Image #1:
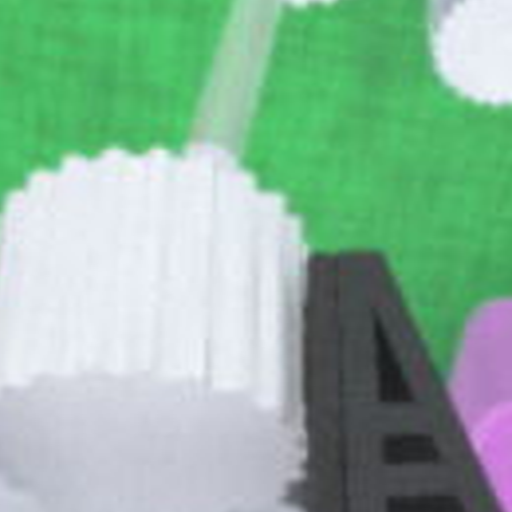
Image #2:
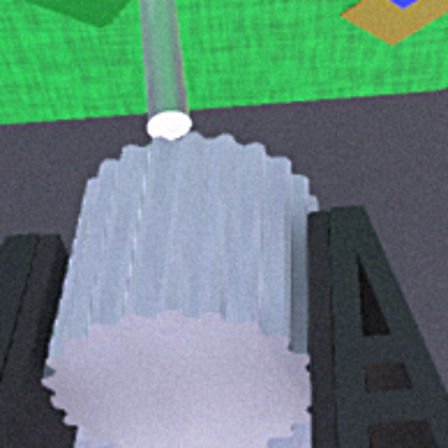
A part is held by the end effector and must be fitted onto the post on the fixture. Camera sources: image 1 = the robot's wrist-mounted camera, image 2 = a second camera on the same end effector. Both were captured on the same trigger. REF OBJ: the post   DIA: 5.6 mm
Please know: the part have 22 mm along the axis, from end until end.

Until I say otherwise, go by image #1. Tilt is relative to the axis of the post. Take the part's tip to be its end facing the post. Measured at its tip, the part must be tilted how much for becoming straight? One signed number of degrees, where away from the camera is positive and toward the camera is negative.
+3.7°

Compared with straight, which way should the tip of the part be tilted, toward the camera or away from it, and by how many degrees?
Away from the camera, 3.7°

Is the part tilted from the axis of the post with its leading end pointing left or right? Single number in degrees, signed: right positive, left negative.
-11.0

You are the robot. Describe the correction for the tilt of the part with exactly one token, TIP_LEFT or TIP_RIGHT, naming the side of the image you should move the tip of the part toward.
TIP_RIGHT
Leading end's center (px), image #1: (151, 248)
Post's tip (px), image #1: (209, 163)
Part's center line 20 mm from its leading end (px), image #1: (137, 434)
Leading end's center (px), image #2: (201, 211)
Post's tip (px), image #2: (169, 126)
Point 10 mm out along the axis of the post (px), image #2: (175, 190)
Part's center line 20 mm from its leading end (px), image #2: (185, 372)
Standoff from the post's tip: 13.4 mm
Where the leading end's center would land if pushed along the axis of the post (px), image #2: (190, 124)
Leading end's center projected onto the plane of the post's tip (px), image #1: (182, 154)

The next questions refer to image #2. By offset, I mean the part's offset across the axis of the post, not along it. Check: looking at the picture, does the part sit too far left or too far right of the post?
Too far right

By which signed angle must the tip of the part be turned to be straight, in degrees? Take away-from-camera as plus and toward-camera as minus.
-4.9°

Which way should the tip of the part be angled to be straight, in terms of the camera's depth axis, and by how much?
Toward the camera, 4.9°
